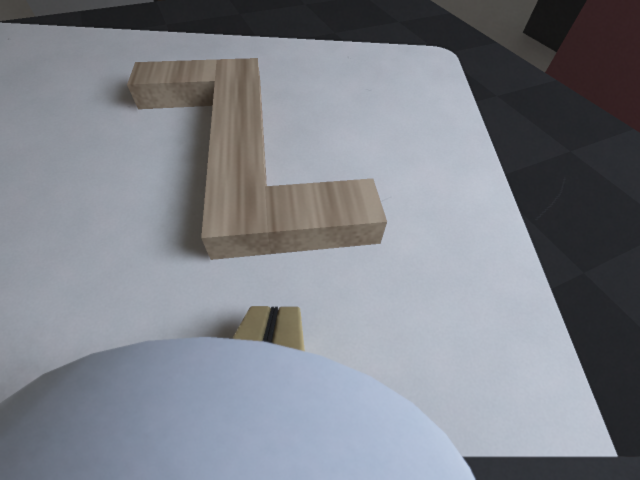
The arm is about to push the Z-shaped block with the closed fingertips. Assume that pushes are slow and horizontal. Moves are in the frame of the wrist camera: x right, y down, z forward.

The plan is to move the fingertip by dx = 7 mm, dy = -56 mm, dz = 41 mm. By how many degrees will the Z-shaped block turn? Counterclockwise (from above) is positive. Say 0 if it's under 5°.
15

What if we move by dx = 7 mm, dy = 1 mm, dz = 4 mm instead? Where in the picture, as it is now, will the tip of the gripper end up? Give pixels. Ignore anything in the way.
(301, 325)

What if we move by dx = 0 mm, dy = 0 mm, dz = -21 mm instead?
(262, 348)
